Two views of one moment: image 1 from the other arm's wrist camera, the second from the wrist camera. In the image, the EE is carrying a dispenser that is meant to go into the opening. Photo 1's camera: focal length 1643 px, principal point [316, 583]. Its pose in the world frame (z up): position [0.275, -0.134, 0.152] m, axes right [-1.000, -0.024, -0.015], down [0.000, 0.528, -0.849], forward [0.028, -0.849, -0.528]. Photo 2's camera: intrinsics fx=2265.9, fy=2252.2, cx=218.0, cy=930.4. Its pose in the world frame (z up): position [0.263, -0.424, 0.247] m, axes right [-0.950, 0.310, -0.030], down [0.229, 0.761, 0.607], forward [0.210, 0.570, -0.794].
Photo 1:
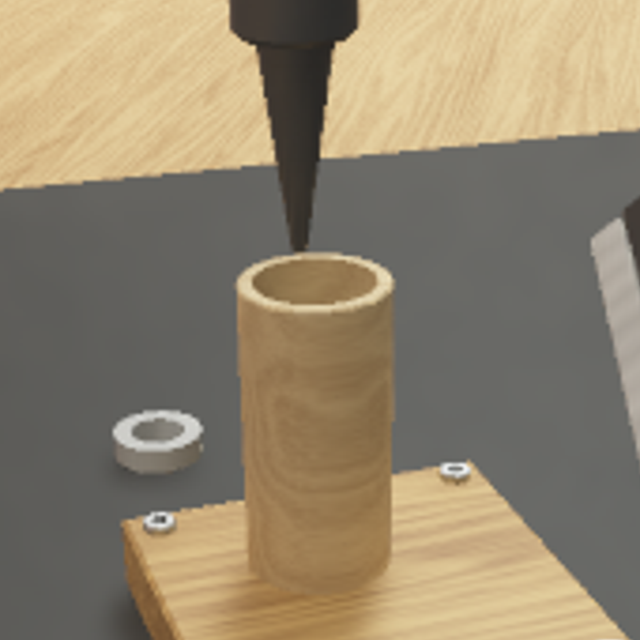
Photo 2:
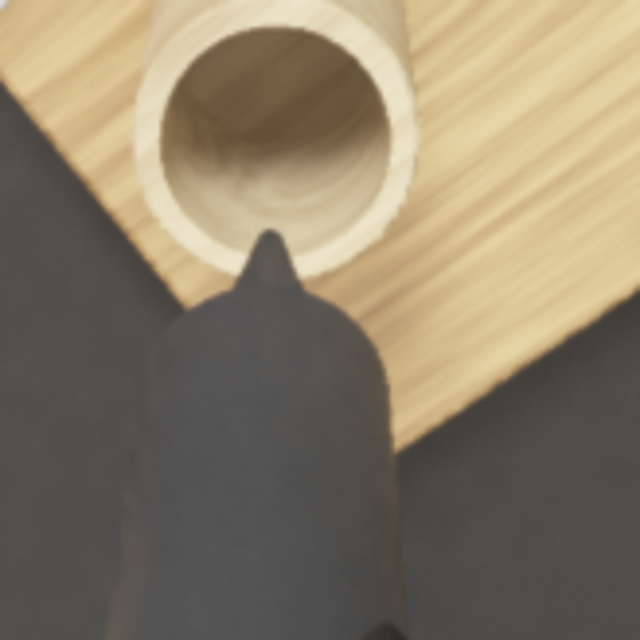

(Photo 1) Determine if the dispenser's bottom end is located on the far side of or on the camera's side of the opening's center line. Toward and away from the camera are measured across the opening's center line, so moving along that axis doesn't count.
camera's side
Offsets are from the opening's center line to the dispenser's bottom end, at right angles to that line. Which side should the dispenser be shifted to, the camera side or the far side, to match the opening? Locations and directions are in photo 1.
The far side, 5 mm.
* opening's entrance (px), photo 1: [314, 281]
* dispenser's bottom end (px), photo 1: [299, 250]
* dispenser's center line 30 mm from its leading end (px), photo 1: [294, 37]
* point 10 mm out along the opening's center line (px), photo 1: [313, 216]
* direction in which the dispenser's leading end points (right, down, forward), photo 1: [0.01, 0.85, 0.53]
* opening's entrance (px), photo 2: [275, 145]
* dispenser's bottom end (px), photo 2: [270, 242]
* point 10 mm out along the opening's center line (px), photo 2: [274, 187]
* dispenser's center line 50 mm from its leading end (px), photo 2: [261, 528]
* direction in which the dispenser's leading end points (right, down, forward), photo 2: [0.03, -0.61, 0.79]
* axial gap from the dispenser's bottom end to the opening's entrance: 7 mm
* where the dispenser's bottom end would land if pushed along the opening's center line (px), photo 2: [271, 212]
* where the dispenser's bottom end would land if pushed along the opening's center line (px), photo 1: [300, 294]
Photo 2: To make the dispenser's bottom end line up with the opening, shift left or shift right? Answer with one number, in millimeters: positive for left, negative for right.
0
